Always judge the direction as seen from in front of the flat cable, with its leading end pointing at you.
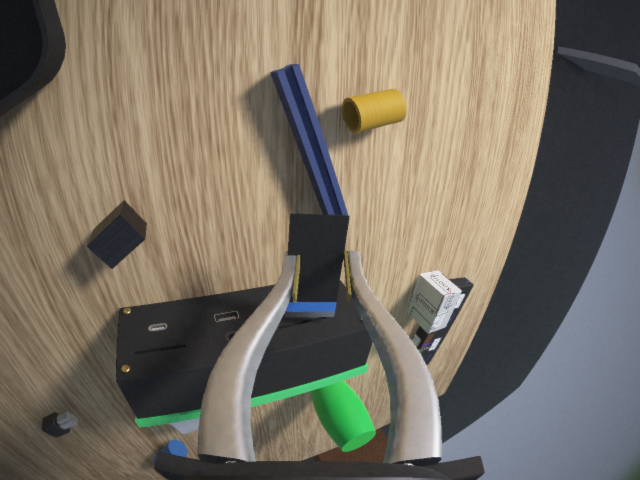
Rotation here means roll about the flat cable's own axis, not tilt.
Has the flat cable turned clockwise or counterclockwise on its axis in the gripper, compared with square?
Clockwise
